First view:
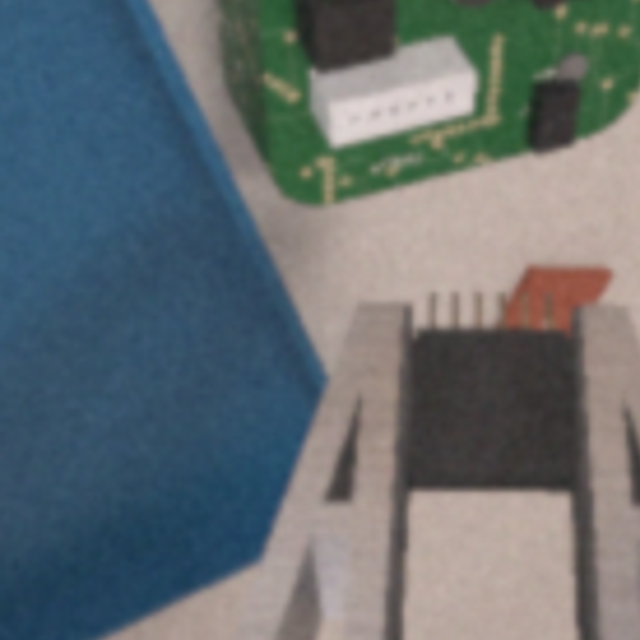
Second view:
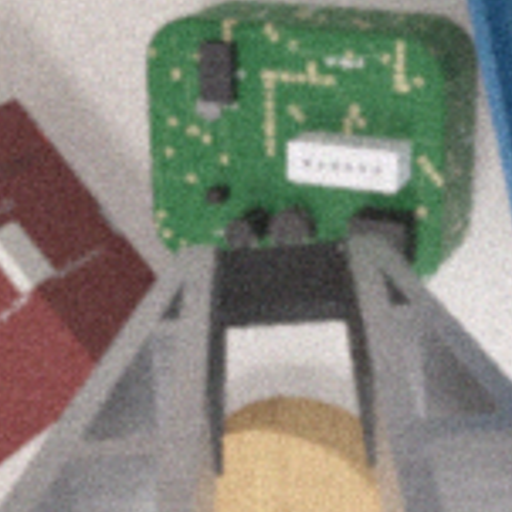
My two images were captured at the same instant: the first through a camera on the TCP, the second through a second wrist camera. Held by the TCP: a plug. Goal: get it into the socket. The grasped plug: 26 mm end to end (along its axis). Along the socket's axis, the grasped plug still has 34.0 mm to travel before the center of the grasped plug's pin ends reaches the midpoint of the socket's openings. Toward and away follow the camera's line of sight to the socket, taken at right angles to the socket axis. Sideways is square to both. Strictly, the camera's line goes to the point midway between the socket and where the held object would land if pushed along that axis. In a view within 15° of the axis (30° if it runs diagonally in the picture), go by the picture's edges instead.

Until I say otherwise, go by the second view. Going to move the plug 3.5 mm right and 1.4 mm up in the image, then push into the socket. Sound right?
Not yet. That move goes the wrong way. Tilt the plug's rear end 25° left, pivoting on its tip. Turn it 2° clockwise, as seen from its rear end. Shift the plug 3.5 mm left and 1.4 mm up in the image. Then push it straight in.
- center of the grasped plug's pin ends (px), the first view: (491, 294)
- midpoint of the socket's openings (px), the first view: (403, 108)
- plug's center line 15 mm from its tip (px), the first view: (490, 397)
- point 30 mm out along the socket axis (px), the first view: (503, 270)
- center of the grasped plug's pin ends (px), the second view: (280, 239)
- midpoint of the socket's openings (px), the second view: (341, 166)
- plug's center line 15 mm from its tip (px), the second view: (283, 280)
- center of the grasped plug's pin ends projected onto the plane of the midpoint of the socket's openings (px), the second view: (360, 176)
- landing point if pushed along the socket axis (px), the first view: (377, 106)
